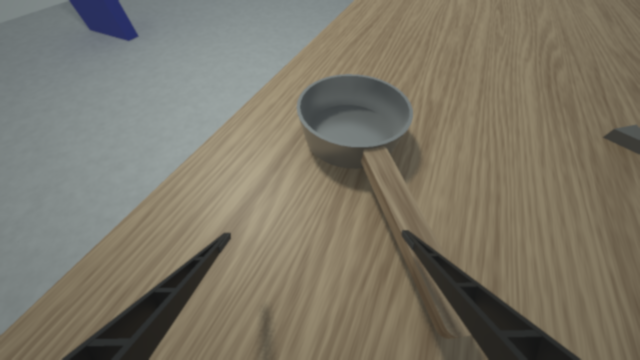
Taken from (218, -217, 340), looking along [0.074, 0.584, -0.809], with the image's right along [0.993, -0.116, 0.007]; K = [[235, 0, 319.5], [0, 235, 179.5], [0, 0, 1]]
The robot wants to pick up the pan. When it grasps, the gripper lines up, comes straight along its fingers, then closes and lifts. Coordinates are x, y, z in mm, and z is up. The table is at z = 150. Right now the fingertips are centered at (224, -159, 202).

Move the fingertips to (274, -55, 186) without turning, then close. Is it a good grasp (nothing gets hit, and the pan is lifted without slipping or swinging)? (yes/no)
no

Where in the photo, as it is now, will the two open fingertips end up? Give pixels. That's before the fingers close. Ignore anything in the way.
(301, 133) and (413, 132)

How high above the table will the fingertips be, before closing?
36 mm

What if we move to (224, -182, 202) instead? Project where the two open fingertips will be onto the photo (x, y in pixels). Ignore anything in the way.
(226, 275) and (414, 272)
